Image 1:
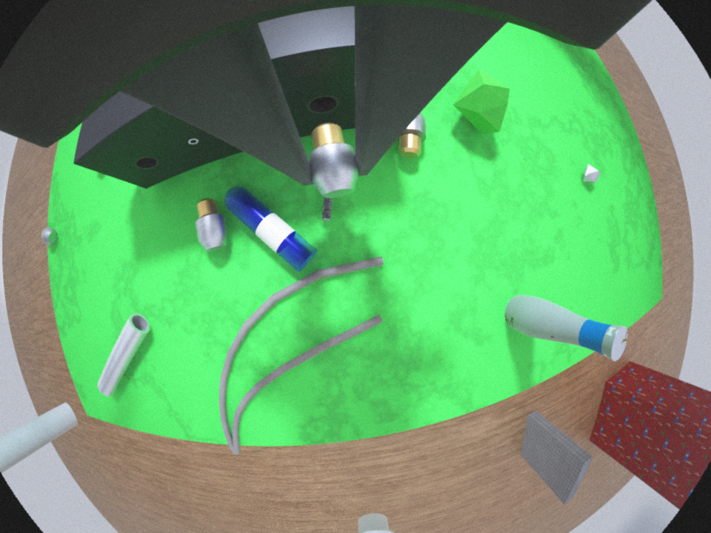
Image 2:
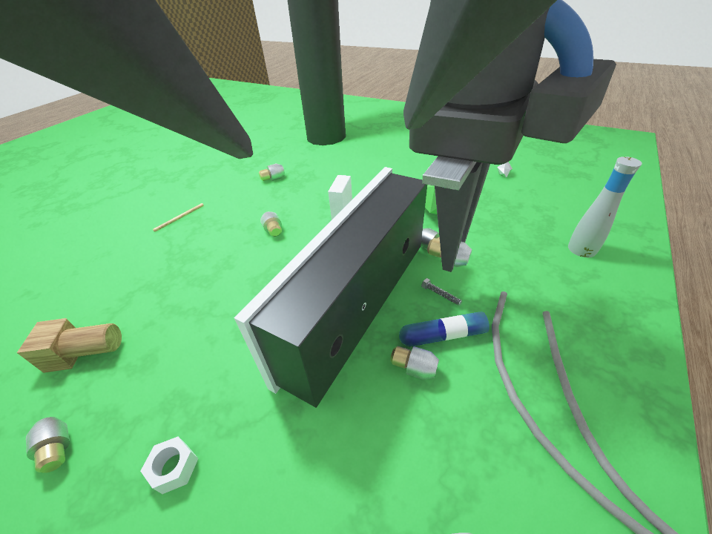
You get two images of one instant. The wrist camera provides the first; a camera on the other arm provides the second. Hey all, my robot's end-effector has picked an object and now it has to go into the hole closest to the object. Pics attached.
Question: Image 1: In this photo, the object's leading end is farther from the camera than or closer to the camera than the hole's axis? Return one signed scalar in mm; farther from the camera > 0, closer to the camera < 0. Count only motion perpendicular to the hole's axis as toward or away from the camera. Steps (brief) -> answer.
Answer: Image 1: tip at [325, 128], hole at [323, 104]
Image 2: tip at [429, 245], hole at [405, 246]
Let g be the gap along the axis, d the offset away from image 1's camera, and s the offset to the right in image 1
s ≈ -0.7 mm
In image 1 it looks 11.9 mm out along the axis: 0.81 g + 0.59 d = 11.9
In image 2 it looks -6.2 mm across the axis (down is positive): 0.74 d - 0.67 s = -6.2
Solving: g = 21.3 mm, d = -9.0 mm
=> -9.0
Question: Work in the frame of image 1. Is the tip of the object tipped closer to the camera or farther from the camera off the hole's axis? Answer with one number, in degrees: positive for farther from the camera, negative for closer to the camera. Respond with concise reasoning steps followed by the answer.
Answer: If it were straight, the object would be seen about 59° from end-on
It's seen about 61° from end-on
Its back end leans 61 - 59 = 2° farther from the camera, so its tip points closer to the camera
=> -2
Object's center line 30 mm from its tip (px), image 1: [337, 185]
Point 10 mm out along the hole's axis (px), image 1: [325, 119]
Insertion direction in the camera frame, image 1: [-0.17, -0.98, -0.04]
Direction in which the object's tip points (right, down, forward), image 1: [-0.19, -0.98, -0.07]
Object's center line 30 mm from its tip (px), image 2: [464, 256]
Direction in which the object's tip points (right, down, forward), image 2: [-0.88, -0.32, 0.35]
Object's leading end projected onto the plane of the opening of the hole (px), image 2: [406, 238]
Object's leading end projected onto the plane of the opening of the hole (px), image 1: [320, 95]
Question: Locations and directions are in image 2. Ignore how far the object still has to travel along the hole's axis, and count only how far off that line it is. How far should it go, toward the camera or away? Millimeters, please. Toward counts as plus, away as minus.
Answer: -6.4 mm
